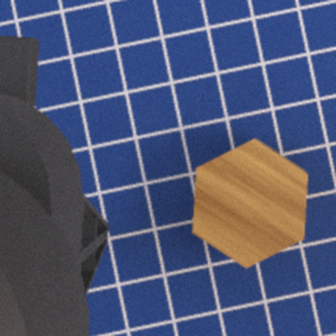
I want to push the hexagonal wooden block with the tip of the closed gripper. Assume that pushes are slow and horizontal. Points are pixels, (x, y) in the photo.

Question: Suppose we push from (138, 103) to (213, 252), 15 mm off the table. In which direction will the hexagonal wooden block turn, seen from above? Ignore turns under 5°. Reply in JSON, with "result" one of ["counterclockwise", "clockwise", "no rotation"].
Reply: {"result": "counterclockwise"}

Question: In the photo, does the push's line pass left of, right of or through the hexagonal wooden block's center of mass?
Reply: Left of it

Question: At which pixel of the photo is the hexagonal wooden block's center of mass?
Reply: (251, 199)
